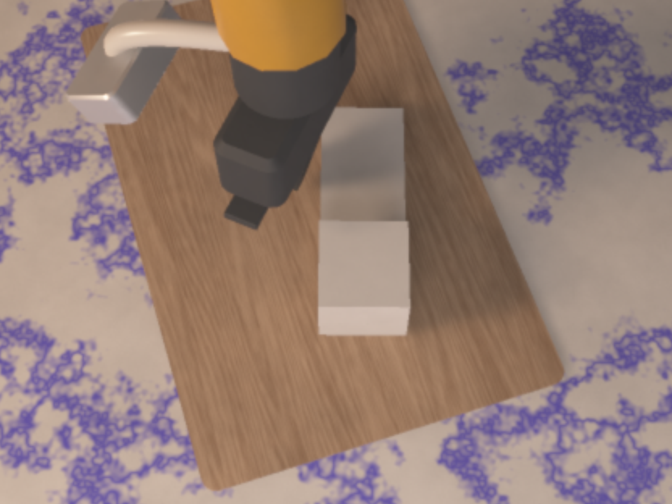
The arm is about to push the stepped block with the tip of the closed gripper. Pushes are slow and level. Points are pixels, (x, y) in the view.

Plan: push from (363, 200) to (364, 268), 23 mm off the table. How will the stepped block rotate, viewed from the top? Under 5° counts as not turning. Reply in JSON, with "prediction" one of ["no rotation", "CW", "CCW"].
{"prediction": "no rotation"}
